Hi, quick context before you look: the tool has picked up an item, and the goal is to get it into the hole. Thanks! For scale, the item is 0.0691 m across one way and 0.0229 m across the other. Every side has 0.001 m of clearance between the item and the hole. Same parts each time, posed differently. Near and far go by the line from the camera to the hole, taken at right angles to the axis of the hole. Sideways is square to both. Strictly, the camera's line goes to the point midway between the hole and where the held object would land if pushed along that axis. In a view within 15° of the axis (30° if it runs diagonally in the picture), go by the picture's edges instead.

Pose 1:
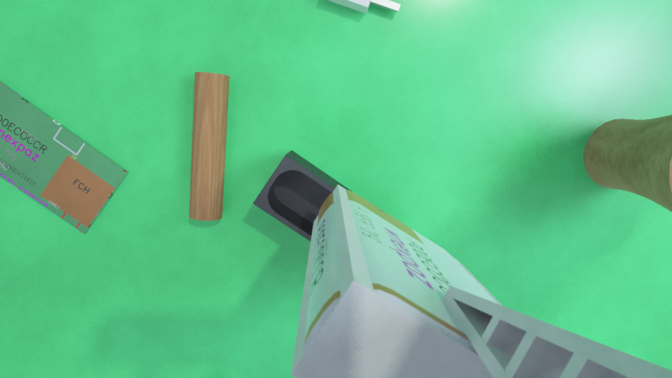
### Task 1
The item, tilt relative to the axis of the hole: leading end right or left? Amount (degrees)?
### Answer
0.5° right
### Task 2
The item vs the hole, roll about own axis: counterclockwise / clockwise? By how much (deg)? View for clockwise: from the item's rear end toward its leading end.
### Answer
2.2° counterclockwise
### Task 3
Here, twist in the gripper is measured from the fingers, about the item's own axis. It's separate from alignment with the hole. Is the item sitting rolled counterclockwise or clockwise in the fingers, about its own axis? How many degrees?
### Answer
7.1° clockwise
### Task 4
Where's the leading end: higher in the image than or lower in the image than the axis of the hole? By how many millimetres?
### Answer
5 mm lower
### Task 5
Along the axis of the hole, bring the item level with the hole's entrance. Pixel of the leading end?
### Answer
(380, 229)

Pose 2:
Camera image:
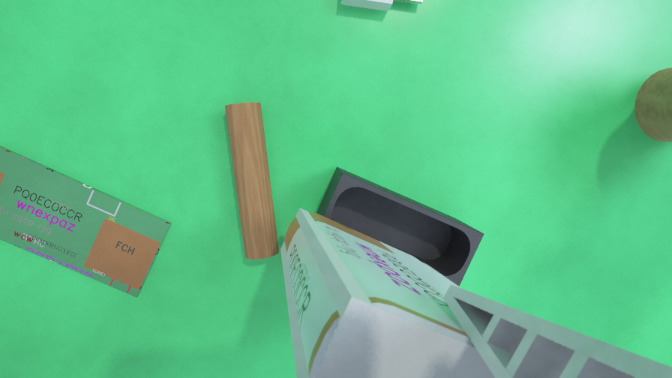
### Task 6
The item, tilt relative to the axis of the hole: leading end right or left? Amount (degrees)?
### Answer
5.1° left
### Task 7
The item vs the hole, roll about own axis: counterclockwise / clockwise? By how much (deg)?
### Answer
1.7° clockwise
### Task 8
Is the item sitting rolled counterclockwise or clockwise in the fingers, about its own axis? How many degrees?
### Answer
0.3° clockwise
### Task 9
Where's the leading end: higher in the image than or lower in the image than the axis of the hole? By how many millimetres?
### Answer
10 mm lower
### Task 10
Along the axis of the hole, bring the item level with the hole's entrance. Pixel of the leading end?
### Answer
(353, 253)

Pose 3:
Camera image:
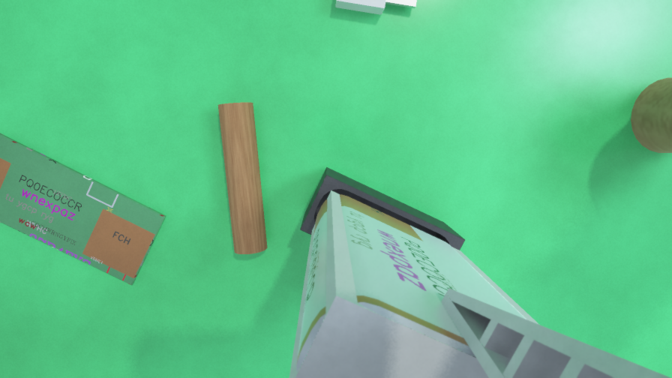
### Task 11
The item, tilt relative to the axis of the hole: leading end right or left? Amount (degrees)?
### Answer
0.0°
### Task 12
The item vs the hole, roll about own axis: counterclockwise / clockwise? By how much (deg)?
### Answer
0.0°
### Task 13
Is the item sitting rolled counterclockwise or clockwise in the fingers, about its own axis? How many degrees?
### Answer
0.0°
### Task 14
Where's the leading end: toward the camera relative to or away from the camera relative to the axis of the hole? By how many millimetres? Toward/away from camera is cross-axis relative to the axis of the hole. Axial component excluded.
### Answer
0 mm
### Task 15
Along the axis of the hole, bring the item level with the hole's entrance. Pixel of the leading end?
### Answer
(383, 235)

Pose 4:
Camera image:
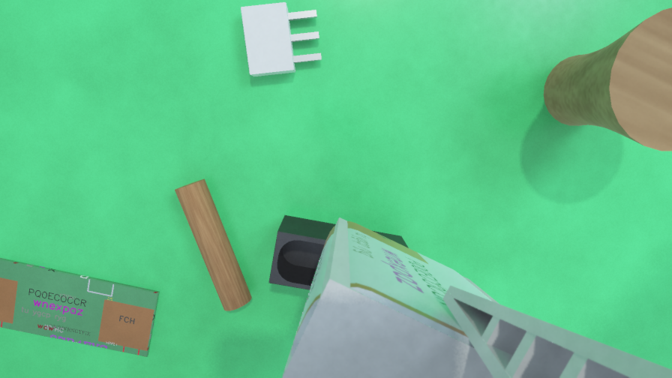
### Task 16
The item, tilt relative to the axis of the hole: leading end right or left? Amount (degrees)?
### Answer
0.3° right
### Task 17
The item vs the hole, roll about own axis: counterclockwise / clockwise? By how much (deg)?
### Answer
14.7° clockwise
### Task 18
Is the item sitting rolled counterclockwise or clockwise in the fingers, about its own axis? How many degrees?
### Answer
0.2° counterclockwise
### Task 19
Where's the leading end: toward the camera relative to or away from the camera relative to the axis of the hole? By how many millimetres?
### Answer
7 mm toward
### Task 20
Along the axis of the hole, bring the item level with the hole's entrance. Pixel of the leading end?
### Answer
(384, 245)

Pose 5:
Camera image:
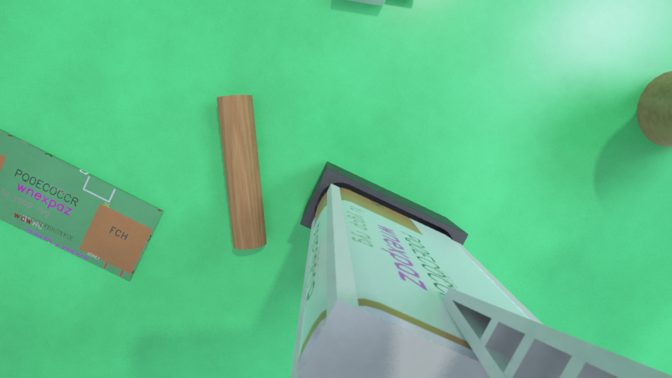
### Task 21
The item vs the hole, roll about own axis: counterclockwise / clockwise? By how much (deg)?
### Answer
0.0°
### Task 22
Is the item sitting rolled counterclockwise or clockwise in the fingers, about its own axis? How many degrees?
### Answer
0.0°
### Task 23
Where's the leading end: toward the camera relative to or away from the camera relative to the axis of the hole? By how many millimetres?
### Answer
0 mm
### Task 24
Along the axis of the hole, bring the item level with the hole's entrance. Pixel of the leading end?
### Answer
(384, 230)

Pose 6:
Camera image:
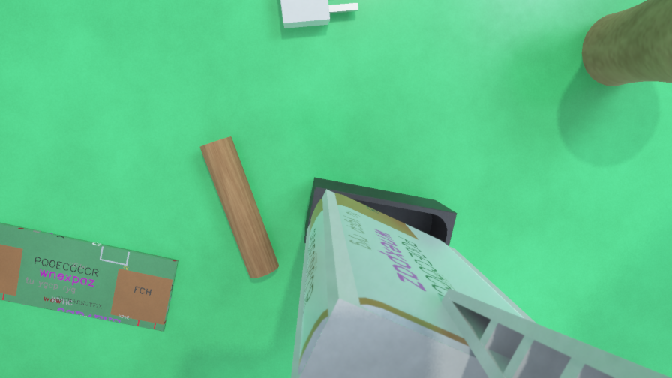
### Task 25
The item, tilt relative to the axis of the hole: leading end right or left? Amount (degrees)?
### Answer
1.3° right
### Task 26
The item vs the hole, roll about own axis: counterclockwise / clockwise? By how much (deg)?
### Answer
14.2° clockwise
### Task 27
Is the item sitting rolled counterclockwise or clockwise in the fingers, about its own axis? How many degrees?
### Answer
0.0°
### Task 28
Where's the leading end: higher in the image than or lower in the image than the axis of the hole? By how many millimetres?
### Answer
1 mm higher
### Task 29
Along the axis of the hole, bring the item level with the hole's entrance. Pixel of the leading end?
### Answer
(373, 226)

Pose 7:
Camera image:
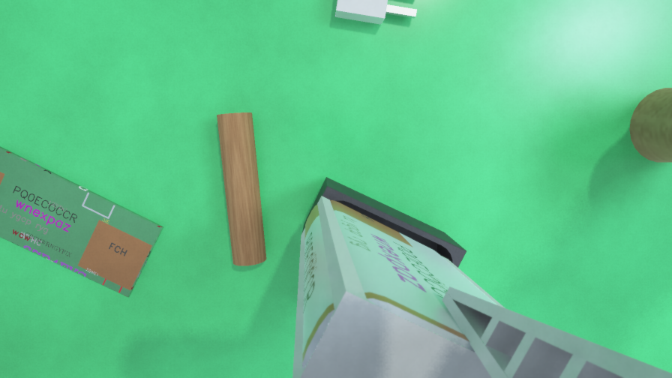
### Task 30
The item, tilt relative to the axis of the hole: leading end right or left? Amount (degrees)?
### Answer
2.3° left
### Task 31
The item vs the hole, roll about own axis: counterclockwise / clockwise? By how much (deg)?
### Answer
2.0° clockwise
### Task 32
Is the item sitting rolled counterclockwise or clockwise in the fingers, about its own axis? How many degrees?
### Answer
2.0° clockwise
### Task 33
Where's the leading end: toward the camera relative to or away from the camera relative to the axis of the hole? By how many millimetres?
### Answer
4 mm toward
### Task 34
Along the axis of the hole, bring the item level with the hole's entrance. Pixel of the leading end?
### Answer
(372, 243)

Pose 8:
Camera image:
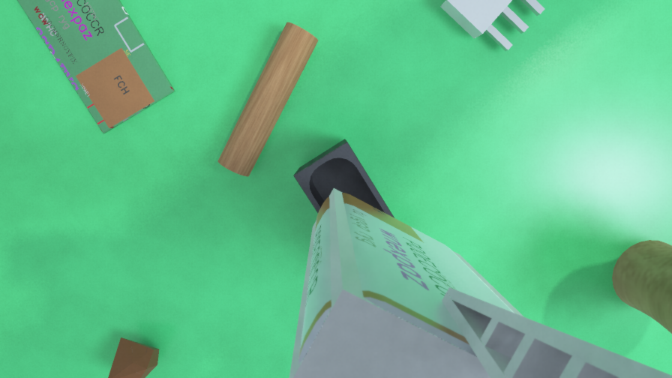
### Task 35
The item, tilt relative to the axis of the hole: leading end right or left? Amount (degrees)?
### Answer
0.7° left
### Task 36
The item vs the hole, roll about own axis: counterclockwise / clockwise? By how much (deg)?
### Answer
29.7° counterclockwise
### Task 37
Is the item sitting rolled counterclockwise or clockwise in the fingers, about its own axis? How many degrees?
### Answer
2.8° clockwise
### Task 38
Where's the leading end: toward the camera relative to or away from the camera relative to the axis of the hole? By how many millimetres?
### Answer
9 mm away
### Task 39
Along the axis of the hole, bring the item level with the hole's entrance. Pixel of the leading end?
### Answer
(384, 236)
